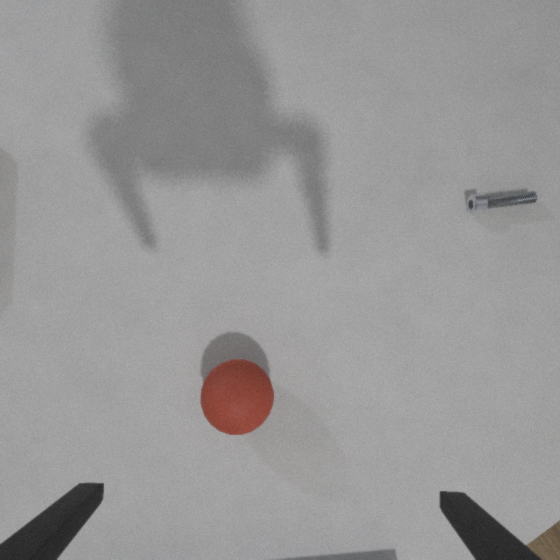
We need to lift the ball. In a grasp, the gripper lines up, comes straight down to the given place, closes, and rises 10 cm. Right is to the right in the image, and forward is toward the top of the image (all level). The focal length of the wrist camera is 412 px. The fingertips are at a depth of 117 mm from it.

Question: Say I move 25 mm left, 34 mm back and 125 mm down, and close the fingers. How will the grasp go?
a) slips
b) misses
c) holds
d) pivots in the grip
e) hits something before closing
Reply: b

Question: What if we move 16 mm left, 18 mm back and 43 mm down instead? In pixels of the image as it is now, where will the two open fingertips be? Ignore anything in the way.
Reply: [109, 483] and [356, 489]

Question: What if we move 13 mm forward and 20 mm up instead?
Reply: [68, 477] and [471, 486]
